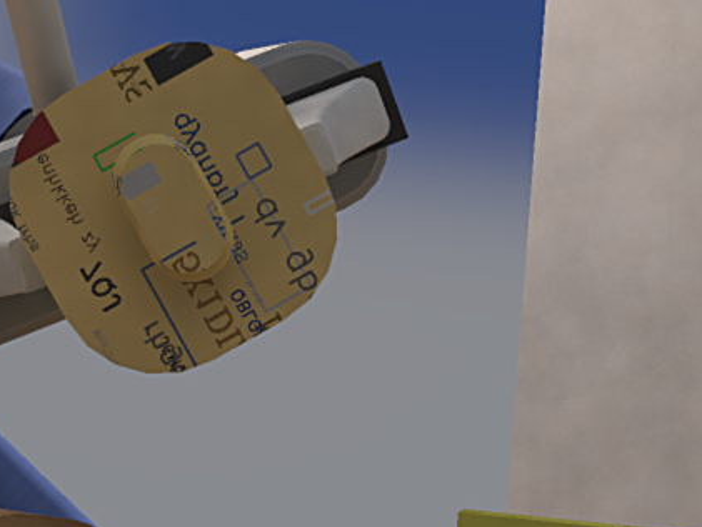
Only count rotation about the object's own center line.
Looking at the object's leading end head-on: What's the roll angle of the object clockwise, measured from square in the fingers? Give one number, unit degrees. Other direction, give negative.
-8
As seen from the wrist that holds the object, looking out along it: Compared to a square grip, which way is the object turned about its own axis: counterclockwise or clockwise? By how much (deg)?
Clockwise, 8°
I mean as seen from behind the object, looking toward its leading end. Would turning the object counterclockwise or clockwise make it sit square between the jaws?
Counterclockwise
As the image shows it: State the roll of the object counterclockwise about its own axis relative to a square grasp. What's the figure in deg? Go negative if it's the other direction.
+8
